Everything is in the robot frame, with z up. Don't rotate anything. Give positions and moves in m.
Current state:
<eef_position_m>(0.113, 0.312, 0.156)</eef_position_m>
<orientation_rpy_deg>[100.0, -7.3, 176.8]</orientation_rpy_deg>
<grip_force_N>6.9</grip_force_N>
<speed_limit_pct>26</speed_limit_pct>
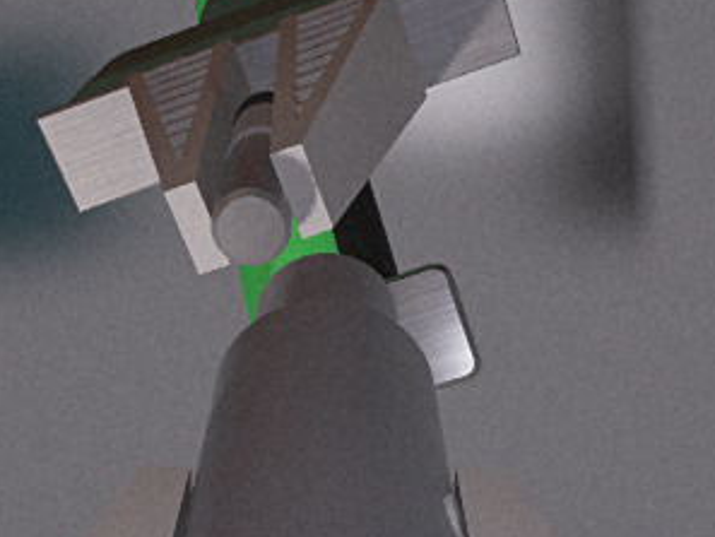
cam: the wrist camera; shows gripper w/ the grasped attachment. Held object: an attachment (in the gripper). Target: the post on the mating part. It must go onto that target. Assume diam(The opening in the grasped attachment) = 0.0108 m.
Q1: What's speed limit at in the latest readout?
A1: 26%
